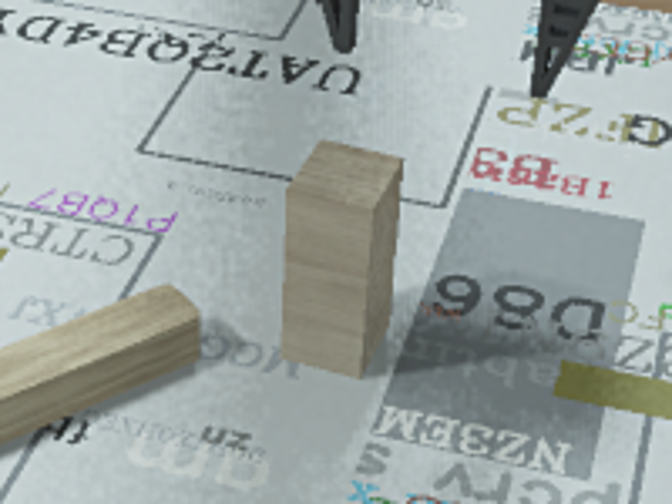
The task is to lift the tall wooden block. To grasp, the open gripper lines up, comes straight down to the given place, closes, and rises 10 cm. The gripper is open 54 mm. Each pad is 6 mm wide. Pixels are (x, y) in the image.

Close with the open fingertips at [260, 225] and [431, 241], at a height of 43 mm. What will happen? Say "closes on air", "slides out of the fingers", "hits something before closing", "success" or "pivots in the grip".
success
